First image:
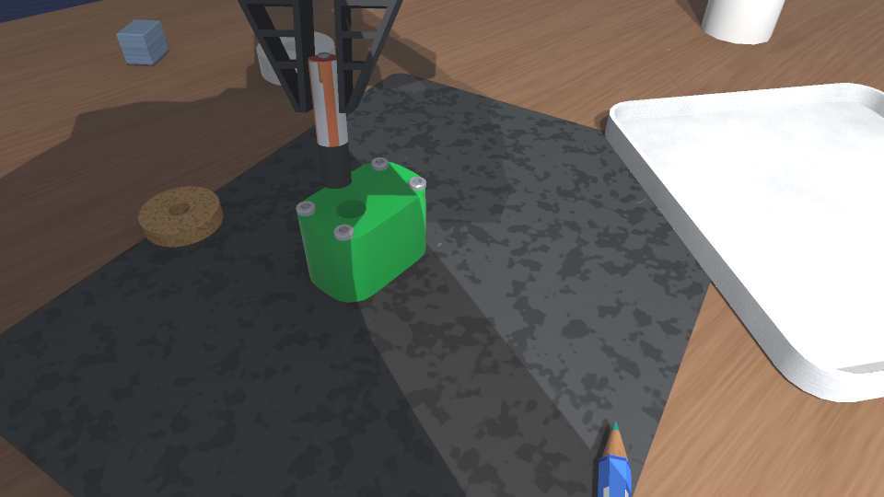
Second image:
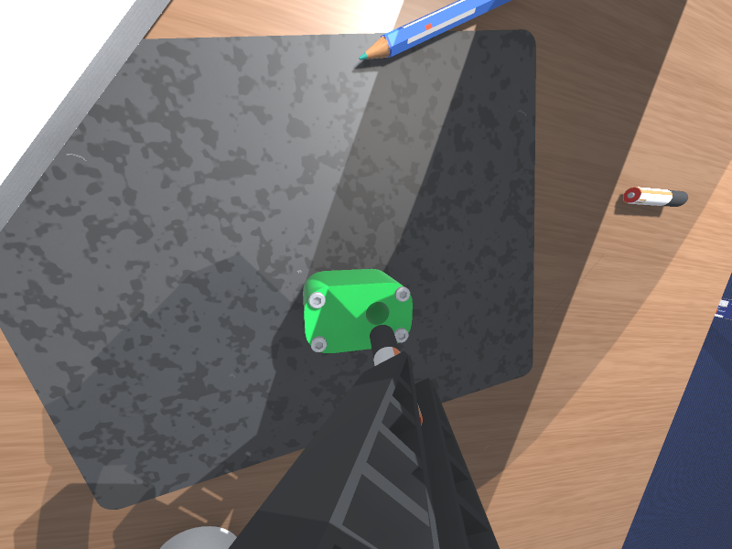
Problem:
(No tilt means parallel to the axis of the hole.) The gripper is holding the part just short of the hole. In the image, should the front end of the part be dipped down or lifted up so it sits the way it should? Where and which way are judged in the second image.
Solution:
down
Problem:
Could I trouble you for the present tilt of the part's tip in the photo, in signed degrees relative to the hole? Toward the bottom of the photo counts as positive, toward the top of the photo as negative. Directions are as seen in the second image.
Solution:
-8°
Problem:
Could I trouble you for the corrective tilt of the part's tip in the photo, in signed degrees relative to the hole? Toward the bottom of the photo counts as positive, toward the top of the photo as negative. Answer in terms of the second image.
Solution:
+8°
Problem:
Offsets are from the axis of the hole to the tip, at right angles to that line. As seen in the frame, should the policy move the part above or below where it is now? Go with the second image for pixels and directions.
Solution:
Above
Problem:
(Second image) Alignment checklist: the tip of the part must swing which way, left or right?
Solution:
left
